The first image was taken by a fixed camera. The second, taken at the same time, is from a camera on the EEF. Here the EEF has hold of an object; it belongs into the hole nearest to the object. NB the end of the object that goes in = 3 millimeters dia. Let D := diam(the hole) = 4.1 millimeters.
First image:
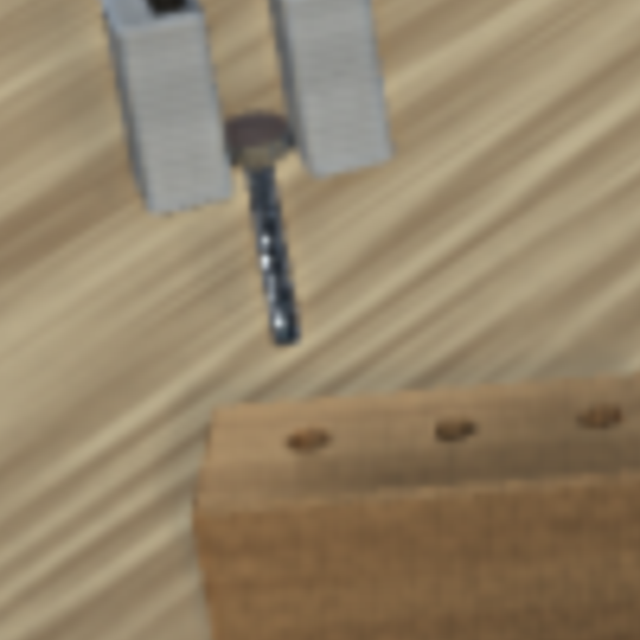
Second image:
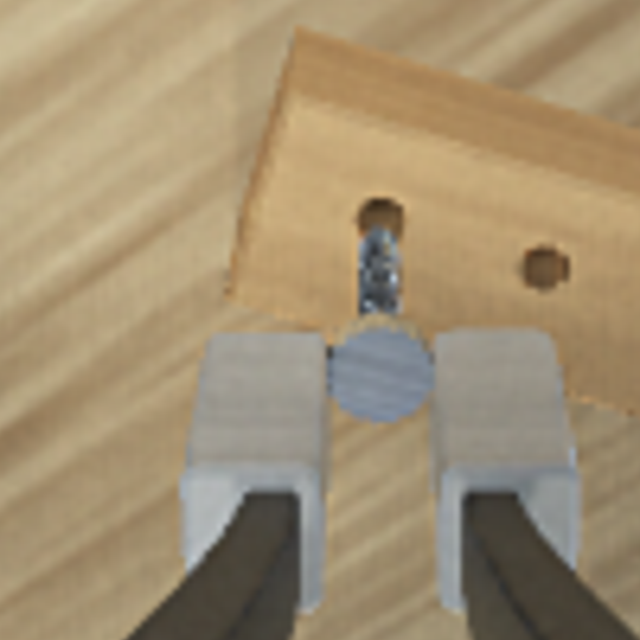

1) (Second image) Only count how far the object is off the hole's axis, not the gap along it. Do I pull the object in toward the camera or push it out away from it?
Push it out away from the camera, 2.1 mm.
